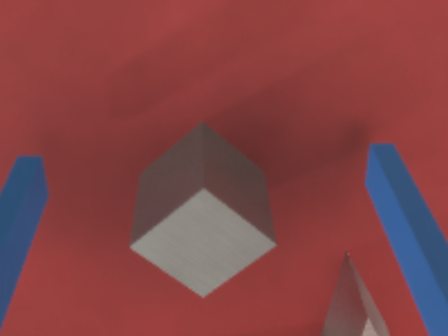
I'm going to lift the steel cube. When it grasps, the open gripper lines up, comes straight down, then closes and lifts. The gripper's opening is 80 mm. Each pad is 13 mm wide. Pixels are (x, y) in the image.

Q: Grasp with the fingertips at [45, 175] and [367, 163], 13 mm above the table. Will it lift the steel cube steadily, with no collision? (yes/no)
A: no
